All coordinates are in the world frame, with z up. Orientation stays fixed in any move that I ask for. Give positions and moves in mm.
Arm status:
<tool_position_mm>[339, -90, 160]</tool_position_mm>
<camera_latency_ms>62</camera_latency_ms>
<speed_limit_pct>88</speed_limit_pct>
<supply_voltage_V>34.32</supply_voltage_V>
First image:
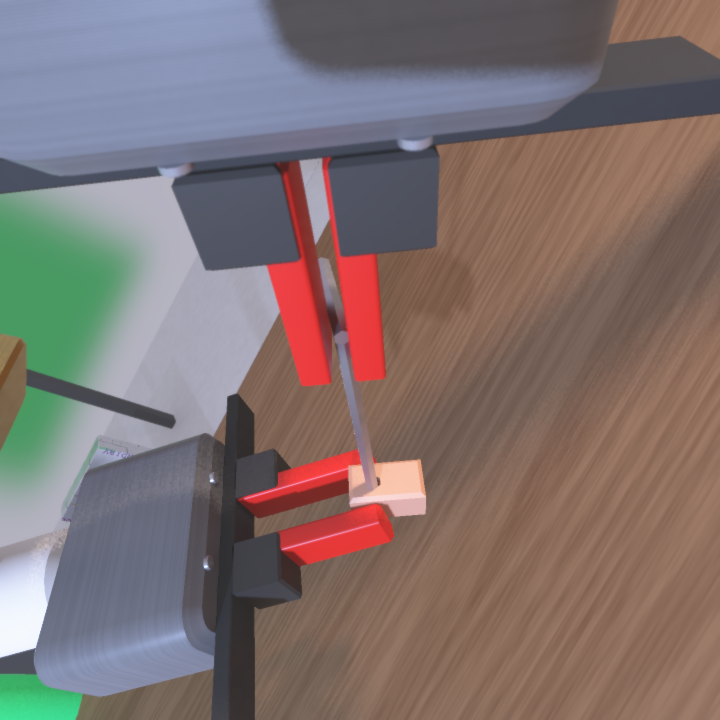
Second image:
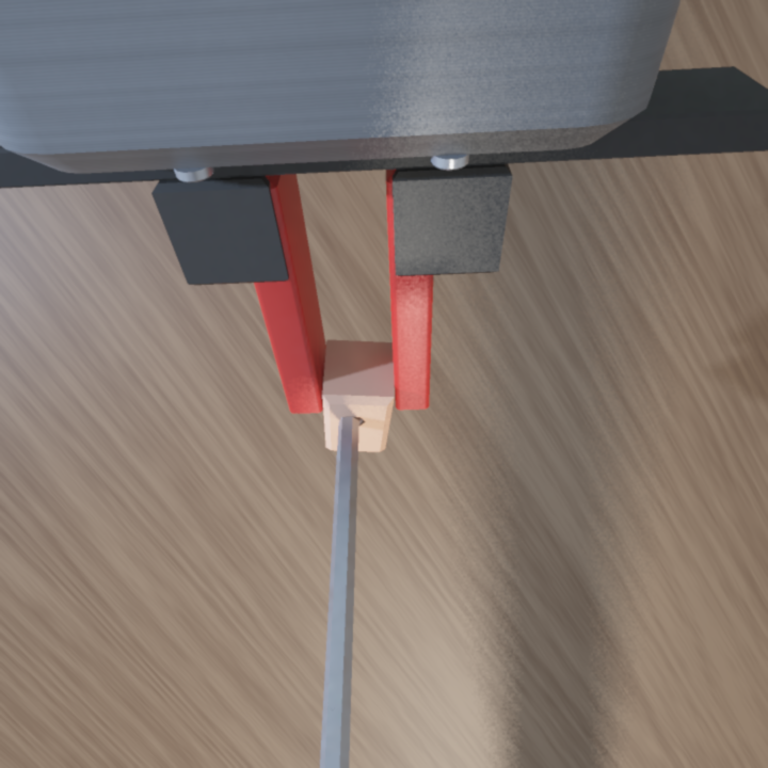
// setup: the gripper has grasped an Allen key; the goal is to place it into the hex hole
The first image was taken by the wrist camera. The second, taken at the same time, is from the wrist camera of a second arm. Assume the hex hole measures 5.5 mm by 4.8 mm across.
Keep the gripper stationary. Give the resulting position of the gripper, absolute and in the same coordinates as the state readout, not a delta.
[339, -90, 160]
